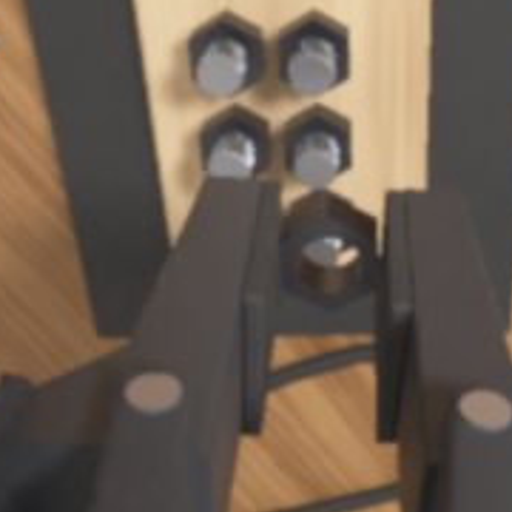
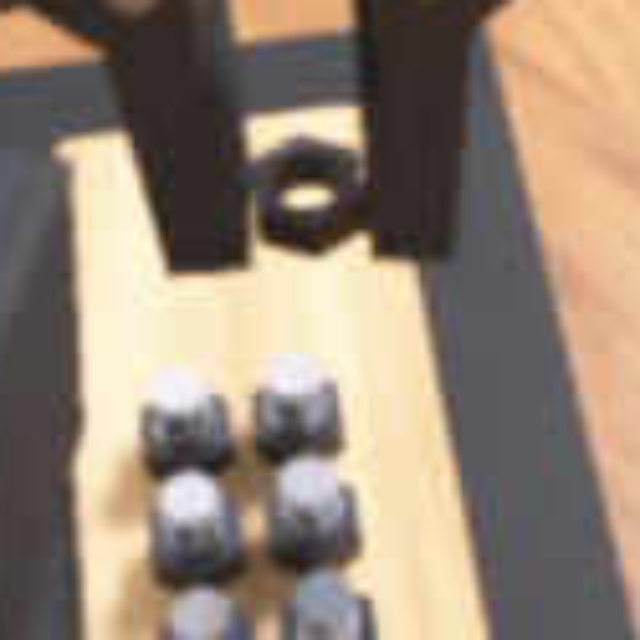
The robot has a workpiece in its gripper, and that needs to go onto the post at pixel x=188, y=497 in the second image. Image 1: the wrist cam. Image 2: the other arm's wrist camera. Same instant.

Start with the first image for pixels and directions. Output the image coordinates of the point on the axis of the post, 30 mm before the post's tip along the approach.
[204, 259]

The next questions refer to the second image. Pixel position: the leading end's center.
[309, 216]

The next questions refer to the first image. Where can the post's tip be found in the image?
[228, 172]

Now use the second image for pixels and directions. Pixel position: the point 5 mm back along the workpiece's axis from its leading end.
[306, 188]

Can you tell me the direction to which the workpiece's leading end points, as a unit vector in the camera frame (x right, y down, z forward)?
[-0.01, 0.58, 0.81]

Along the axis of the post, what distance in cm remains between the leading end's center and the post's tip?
4.1 cm

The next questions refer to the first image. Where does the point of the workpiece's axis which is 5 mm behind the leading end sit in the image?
[329, 259]

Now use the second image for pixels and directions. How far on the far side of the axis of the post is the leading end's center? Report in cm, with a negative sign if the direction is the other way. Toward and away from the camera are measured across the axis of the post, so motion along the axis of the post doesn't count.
1.0

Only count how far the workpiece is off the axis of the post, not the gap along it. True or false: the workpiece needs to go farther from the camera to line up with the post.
False

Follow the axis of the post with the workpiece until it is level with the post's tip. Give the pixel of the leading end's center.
[329, 415]

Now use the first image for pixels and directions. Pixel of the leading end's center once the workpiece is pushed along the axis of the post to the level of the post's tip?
[337, 119]

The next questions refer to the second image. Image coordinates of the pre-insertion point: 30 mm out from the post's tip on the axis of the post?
[158, 362]

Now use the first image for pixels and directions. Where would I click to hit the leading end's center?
[330, 240]
